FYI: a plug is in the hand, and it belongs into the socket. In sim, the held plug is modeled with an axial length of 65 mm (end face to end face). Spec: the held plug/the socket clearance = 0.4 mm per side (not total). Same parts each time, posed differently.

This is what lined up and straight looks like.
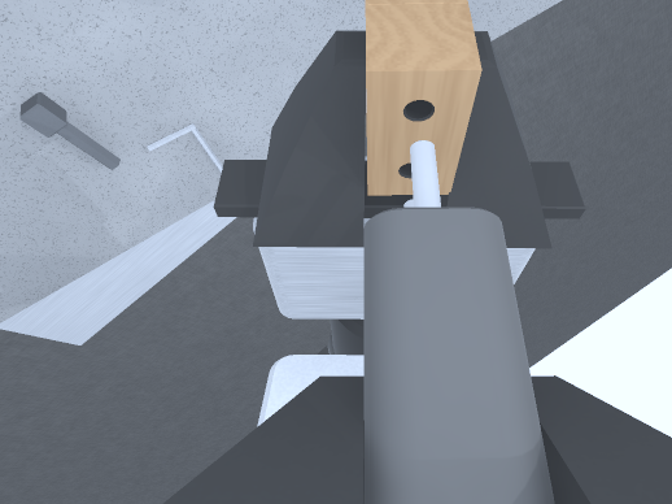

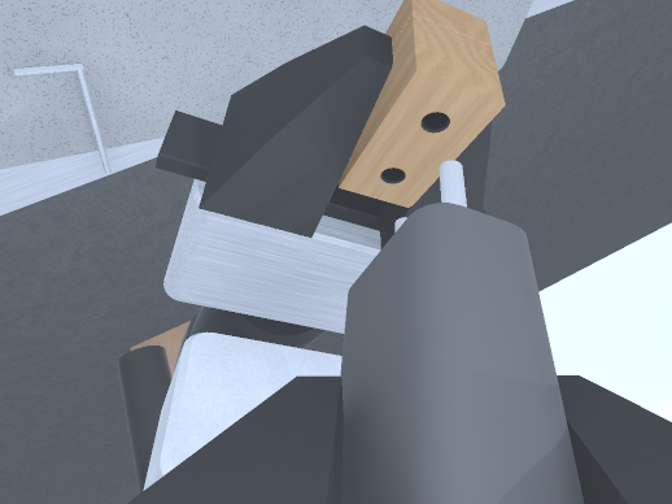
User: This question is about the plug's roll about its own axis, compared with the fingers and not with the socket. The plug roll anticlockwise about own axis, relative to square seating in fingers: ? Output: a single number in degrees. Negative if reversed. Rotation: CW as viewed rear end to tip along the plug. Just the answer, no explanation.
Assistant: -24
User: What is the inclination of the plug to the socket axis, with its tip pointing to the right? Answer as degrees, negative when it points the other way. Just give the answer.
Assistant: 1
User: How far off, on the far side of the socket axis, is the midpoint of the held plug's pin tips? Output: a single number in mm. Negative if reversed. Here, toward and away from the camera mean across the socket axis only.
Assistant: 1.3
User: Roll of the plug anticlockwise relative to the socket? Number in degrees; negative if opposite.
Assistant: 1
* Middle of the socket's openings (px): [412, 151]

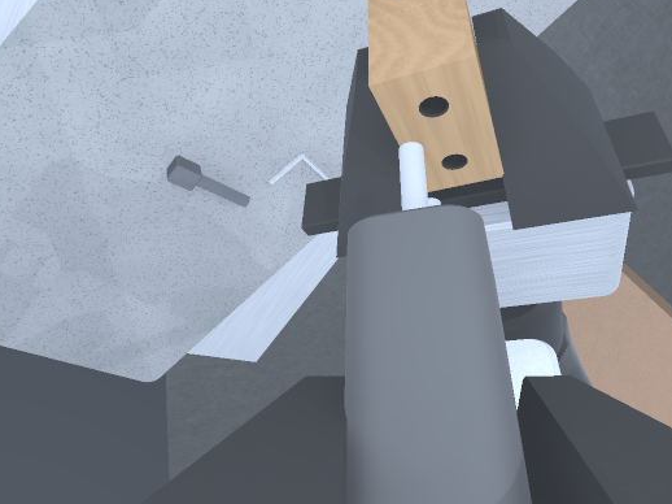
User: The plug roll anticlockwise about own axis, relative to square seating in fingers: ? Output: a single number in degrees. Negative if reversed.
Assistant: 16
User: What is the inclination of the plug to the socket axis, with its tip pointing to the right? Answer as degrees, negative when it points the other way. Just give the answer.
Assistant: 0
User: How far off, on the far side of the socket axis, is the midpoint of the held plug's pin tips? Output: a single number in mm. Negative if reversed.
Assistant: -2.5
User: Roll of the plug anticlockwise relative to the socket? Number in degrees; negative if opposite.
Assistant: -4
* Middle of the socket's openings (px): [444, 136]

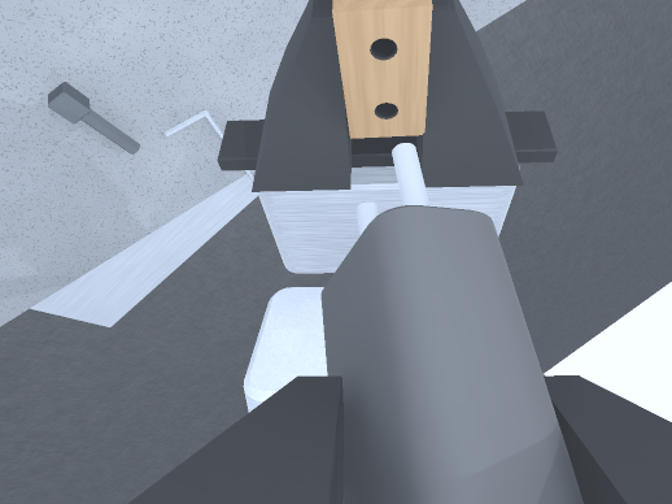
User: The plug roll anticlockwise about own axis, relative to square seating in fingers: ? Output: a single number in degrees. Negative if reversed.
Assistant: -21
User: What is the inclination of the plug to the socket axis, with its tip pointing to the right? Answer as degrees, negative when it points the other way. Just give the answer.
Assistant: -7
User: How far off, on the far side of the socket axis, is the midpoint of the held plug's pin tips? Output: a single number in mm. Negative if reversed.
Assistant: -1.6
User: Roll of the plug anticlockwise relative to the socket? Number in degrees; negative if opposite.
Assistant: -24
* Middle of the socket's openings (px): [385, 82]

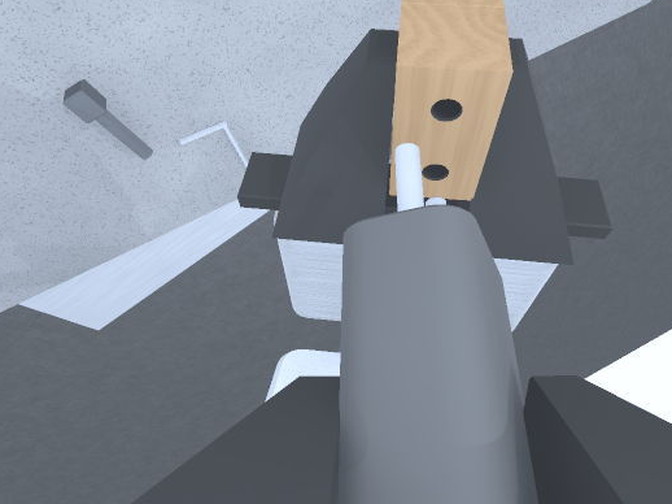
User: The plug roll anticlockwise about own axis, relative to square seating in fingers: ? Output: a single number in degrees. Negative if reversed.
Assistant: 22
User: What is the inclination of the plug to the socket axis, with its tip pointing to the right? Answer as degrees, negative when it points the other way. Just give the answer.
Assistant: -5
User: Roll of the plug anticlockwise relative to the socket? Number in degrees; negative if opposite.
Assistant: 22
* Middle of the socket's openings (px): [440, 144]
